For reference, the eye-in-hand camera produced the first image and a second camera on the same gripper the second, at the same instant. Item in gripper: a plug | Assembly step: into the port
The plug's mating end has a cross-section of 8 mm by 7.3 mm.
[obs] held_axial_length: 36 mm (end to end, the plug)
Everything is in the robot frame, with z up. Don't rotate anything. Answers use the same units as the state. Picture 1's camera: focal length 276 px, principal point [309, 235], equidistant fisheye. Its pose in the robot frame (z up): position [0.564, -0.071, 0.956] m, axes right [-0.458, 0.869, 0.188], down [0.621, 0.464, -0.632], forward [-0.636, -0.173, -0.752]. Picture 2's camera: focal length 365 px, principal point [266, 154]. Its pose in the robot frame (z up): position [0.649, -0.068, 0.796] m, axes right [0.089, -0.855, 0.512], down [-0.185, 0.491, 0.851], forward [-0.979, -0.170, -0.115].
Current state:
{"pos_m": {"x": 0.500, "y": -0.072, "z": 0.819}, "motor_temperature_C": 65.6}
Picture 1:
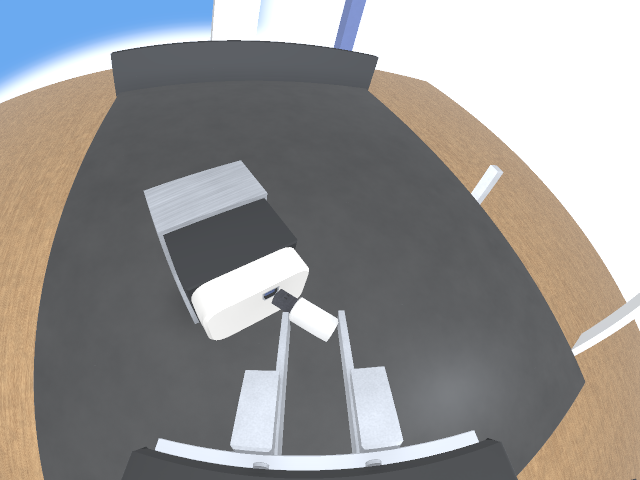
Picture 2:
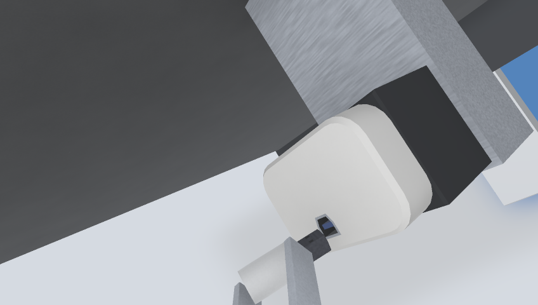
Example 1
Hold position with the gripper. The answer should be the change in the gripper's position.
{"x": 0.000, "y": 0.000, "z": 0.000}
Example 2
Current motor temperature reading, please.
65.6 C
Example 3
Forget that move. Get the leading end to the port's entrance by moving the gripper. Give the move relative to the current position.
{"x": -0.001, "y": -0.004, "z": -0.003}
